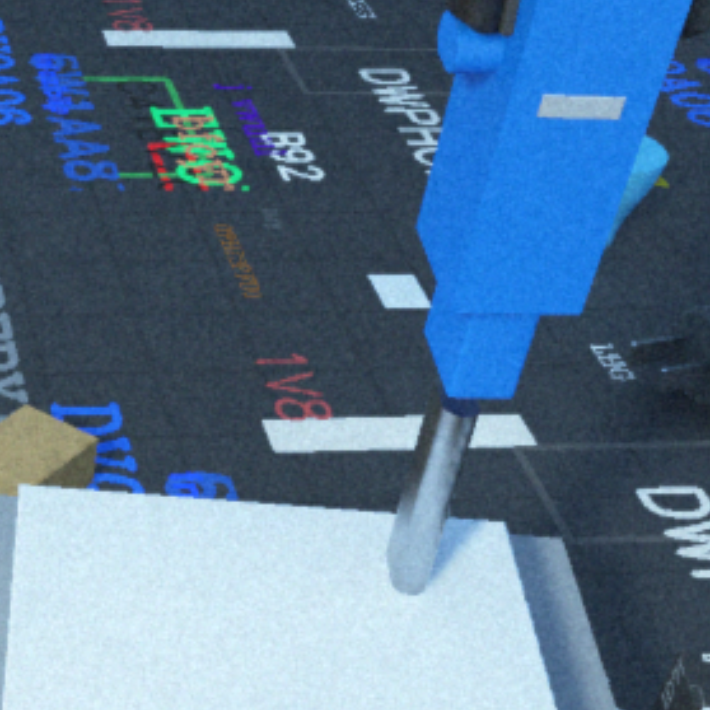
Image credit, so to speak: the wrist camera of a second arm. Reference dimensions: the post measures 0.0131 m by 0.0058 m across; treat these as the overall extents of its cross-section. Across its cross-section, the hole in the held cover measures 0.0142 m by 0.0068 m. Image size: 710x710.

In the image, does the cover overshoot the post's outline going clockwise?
No.
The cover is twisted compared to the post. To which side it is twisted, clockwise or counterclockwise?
Counterclockwise
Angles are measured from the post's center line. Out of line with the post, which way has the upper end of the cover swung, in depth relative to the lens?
Toward the lens
